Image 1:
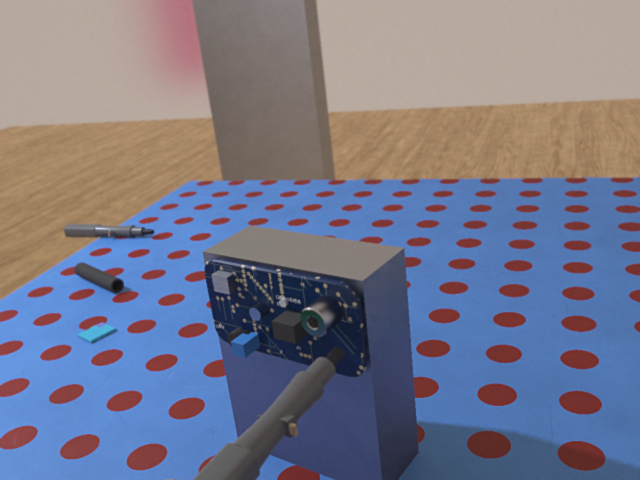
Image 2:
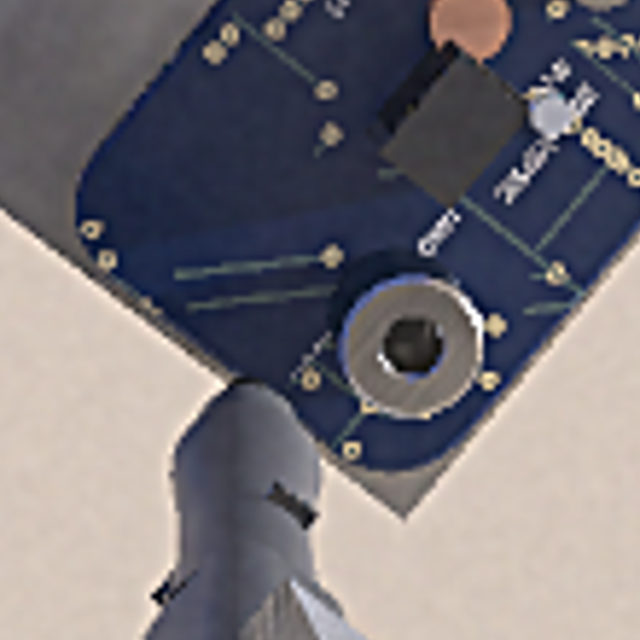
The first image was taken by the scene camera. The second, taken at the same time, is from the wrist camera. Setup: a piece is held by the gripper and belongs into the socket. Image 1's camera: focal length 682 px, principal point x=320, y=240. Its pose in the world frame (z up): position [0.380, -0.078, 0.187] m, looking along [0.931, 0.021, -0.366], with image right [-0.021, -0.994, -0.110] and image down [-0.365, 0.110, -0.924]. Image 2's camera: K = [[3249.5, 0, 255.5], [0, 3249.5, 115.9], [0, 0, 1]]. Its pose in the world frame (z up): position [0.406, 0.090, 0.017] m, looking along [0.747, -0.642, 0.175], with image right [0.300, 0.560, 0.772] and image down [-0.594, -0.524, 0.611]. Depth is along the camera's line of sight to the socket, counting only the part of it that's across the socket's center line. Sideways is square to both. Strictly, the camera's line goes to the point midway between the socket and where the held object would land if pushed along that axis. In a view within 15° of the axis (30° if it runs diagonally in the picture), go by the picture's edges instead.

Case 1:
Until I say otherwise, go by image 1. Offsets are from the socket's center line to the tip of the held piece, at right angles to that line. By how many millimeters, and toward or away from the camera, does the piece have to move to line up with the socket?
2.7 mm away from the camera.
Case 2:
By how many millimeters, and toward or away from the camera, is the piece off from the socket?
2.7 mm toward the camera.
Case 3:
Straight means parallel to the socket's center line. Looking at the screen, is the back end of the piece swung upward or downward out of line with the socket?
downward
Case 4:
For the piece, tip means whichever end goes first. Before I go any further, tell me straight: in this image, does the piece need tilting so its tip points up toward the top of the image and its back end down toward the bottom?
No
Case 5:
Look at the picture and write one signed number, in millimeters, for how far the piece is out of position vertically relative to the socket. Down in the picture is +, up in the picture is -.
+12.8 mm
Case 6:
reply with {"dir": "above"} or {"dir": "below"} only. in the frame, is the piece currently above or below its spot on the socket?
{"dir": "below"}
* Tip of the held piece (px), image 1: x=339, y=351
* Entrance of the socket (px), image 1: x=312, y=322
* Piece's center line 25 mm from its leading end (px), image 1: x=298, y=397
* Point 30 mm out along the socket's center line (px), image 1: x=255, y=368
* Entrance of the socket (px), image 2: x=412, y=347
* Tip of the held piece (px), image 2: x=246, y=402
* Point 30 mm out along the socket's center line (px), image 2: x=471, y=461
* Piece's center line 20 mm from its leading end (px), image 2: x=246, y=479
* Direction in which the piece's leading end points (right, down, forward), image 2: [0.00, -0.18, 0.98]
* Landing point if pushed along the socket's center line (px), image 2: x=245, y=397
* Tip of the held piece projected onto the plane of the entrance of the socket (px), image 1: x=341, y=349
